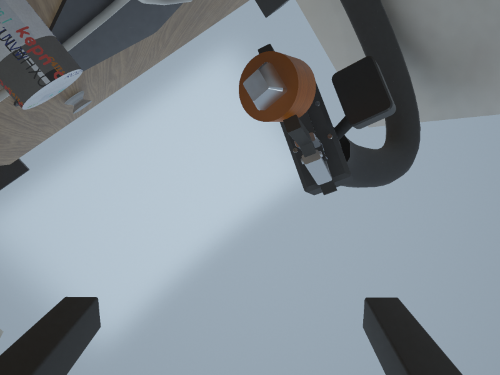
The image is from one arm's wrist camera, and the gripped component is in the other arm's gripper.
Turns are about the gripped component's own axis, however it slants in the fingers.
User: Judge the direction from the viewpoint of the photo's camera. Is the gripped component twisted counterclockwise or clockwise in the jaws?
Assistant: counterclockwise
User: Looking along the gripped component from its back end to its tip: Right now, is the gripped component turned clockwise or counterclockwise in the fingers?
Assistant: clockwise
